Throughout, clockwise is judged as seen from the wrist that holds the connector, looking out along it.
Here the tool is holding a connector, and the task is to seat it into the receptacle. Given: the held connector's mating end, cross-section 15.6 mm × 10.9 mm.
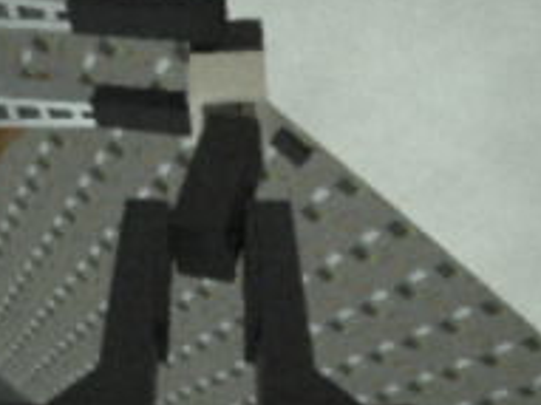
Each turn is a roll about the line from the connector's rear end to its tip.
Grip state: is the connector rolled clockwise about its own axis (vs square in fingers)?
No
